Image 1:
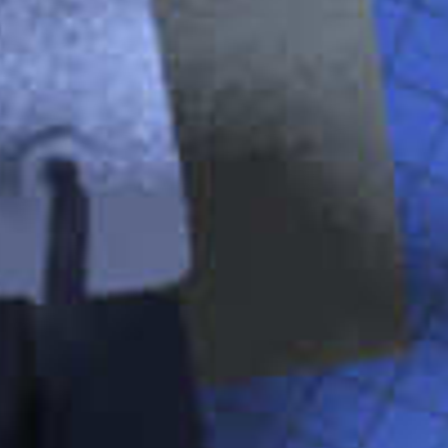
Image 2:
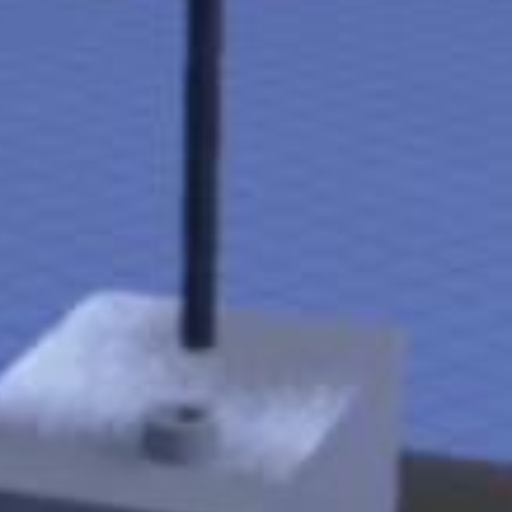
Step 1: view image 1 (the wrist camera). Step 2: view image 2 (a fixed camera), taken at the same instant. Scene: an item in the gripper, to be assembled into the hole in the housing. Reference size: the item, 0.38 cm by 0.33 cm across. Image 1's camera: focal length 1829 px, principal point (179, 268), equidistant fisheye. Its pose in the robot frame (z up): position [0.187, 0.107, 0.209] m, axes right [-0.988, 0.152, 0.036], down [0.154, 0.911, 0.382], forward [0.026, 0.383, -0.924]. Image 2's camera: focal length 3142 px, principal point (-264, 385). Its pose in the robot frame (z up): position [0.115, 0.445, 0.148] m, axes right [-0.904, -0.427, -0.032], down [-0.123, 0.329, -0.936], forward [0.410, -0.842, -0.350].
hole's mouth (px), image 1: (58, 174)
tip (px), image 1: (70, 197)
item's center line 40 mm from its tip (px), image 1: (60, 378)
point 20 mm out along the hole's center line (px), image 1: (52, 248)
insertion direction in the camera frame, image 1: [-0.04, -0.38, 0.92]
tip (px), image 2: (197, 346)
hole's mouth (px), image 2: (182, 414)
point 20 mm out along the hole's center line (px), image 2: (186, 220)
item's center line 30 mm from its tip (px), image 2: (203, 46)
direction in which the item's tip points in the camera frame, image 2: [0.03, 0.94, 0.35]
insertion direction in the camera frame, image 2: [0.03, 0.94, 0.35]
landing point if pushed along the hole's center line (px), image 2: (195, 416)
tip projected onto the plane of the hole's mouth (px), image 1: (71, 172)
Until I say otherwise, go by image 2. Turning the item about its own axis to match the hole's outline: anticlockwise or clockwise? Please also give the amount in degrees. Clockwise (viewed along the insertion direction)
Unclear from this view: probably between 6° clockwise and 24° anticlockwise. I'd look again from closer, or from another side.
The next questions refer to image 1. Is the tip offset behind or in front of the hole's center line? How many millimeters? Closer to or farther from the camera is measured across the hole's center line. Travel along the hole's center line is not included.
in front, 0.3 mm
